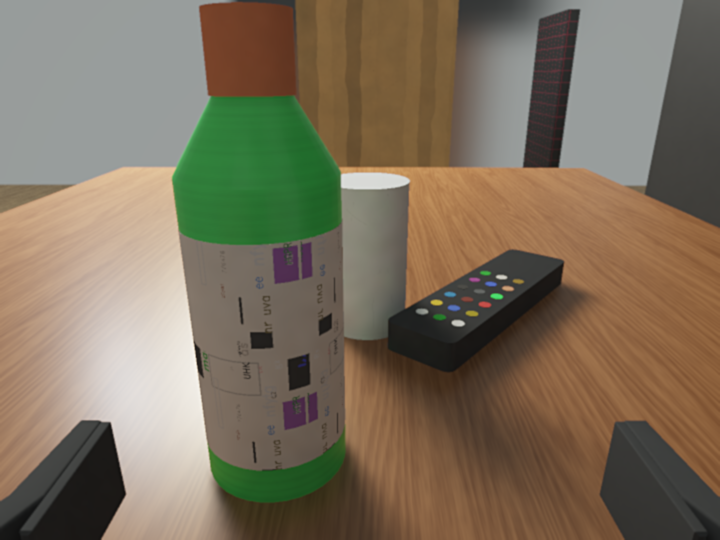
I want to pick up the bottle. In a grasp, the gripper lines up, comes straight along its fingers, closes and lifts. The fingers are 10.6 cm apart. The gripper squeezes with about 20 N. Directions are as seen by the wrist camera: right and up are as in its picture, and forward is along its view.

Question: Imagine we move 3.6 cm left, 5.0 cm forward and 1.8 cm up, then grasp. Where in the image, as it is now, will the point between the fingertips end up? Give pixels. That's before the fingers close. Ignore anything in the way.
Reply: (248, 341)

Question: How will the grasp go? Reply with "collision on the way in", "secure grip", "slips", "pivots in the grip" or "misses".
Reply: misses

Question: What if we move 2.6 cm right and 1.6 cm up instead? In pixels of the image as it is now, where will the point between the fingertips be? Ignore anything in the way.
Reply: (483, 385)

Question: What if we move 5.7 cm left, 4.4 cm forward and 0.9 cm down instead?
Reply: (175, 435)

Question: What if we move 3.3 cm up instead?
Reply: (362, 308)
